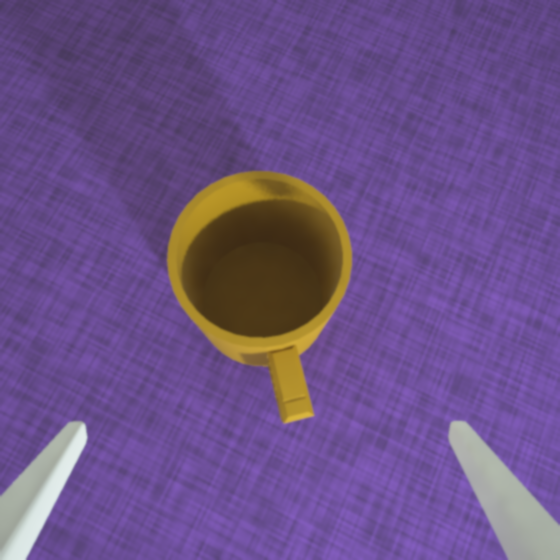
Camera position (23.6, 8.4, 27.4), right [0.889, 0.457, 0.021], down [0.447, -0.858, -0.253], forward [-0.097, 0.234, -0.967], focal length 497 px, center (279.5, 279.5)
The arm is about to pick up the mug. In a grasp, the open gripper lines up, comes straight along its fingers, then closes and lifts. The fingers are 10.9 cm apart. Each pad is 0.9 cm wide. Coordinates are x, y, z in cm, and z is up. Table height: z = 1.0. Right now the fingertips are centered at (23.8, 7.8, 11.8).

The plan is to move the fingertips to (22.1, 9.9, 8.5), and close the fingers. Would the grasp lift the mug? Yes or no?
No
